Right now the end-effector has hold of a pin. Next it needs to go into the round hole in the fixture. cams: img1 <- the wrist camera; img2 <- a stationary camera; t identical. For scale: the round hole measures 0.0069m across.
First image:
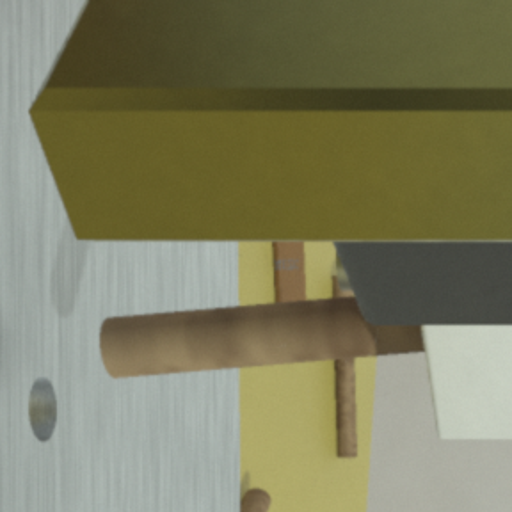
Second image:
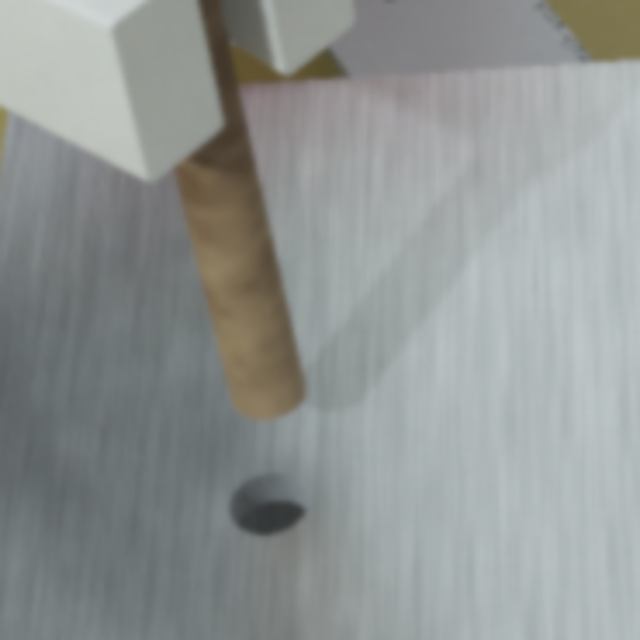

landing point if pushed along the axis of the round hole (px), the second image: (281,446)
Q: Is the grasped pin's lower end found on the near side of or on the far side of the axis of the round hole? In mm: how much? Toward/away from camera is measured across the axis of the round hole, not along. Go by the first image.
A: 1.2 mm to the far side
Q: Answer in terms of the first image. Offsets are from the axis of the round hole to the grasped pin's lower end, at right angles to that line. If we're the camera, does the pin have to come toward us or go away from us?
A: toward us
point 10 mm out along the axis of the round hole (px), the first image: (137,408)
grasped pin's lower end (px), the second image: (269,393)
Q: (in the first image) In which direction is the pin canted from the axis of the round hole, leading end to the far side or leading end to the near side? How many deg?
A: 1° to the far side
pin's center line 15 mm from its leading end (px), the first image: (251,335)
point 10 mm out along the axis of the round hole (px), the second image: (250,428)
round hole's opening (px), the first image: (43,409)
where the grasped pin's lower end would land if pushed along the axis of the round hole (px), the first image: (46,348)
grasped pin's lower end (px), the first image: (112,347)
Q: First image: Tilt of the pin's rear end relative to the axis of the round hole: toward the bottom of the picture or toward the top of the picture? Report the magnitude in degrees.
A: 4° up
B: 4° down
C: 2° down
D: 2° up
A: A
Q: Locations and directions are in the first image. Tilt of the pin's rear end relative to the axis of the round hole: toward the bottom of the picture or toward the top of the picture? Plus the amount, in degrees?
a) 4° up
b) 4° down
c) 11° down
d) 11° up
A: a
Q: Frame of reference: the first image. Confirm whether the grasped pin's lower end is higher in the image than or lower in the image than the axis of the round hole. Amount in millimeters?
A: 6.4 mm higher
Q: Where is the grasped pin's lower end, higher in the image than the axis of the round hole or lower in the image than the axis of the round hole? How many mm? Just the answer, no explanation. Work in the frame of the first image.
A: 6.4 mm higher
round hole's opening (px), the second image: (268,504)
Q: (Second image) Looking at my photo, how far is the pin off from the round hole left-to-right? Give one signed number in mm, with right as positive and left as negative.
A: +2.3 mm
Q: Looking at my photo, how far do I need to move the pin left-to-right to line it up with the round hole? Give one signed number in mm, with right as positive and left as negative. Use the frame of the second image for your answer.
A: -2.3 mm
